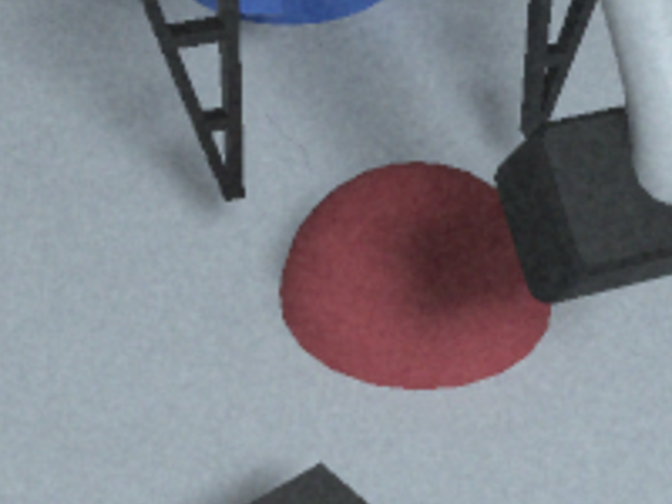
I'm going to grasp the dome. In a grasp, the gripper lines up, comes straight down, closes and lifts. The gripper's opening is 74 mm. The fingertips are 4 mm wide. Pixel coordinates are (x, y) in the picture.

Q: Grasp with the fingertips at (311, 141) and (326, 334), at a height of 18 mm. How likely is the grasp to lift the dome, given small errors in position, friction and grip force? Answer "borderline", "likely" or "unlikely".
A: unlikely
